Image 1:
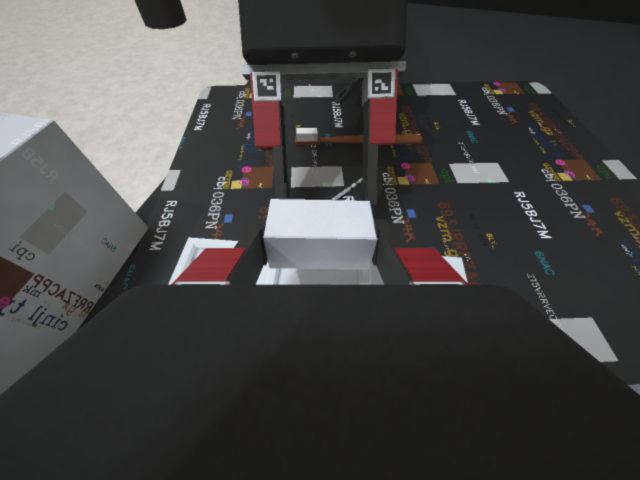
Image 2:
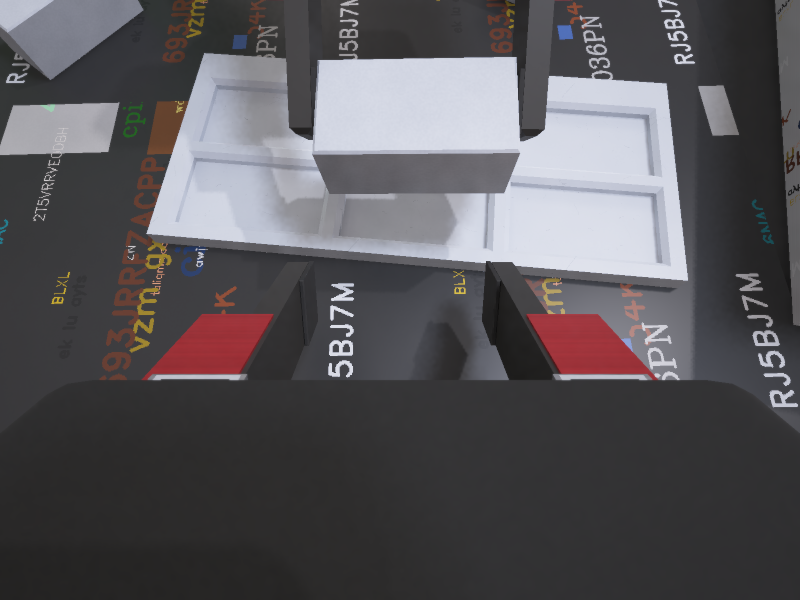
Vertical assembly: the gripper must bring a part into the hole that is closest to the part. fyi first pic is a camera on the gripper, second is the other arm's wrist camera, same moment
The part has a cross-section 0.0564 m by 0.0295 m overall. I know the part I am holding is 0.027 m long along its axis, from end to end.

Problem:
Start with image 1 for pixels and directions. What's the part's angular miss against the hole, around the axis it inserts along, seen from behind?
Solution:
4.8 degrees counterclockwise
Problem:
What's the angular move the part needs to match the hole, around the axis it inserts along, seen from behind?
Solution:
4.8 degrees clockwise
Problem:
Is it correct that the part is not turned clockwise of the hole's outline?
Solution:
Yes
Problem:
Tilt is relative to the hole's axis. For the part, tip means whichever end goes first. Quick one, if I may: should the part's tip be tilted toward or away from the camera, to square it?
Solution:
Away
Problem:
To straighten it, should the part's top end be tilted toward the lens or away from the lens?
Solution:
Toward the lens, 8.2 degrees.
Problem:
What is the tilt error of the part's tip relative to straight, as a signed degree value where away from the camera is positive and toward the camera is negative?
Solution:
-8.2°
